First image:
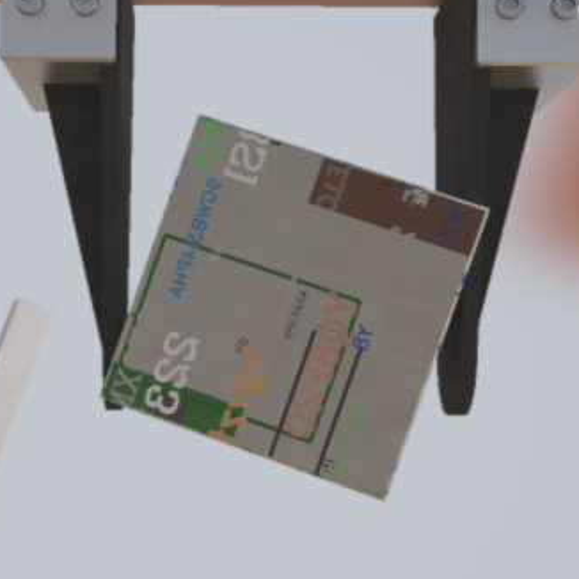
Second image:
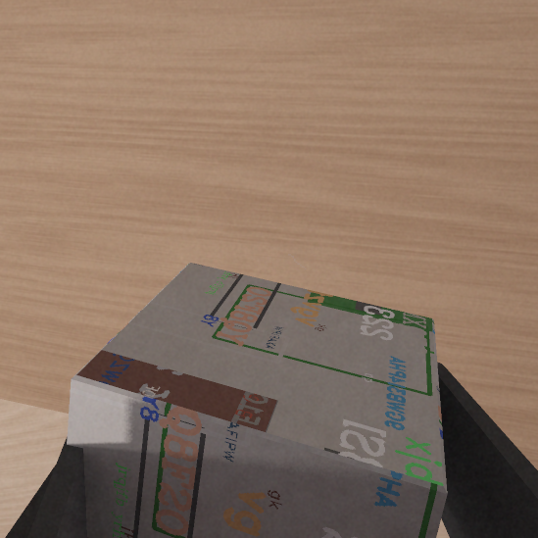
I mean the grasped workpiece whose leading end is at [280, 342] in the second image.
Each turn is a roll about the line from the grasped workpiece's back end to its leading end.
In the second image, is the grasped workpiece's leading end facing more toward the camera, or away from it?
toward
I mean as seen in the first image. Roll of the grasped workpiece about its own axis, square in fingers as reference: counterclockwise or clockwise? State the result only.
clockwise
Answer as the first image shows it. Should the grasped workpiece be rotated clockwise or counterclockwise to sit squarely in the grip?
counterclockwise
